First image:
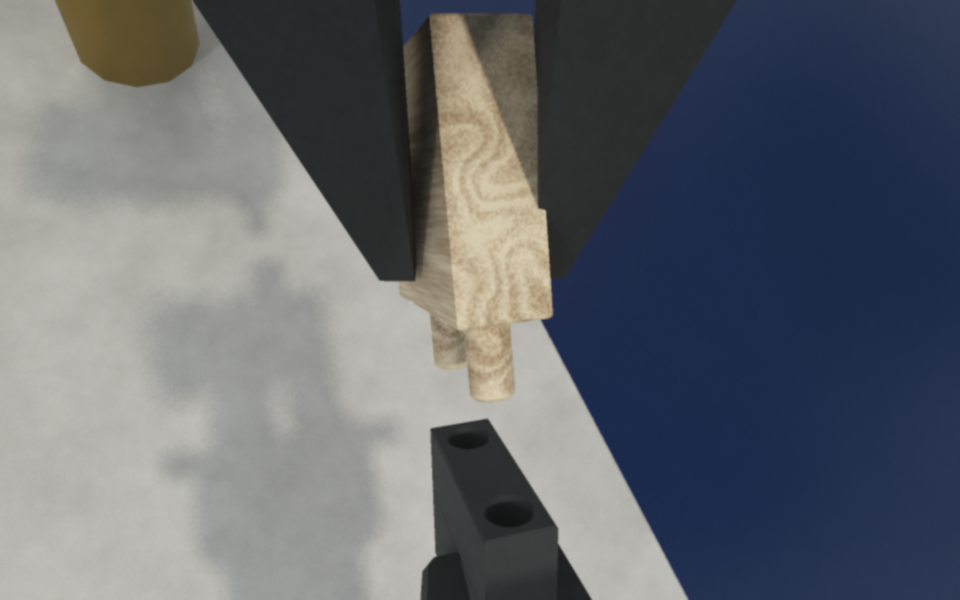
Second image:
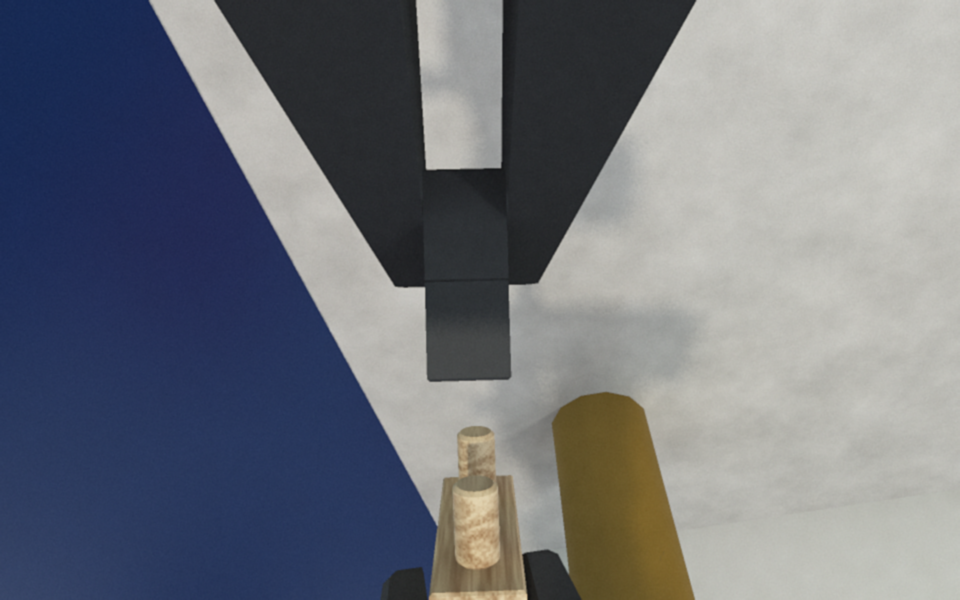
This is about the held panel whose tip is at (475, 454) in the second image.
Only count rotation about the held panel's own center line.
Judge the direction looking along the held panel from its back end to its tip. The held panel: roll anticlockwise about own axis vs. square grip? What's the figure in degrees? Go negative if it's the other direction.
17
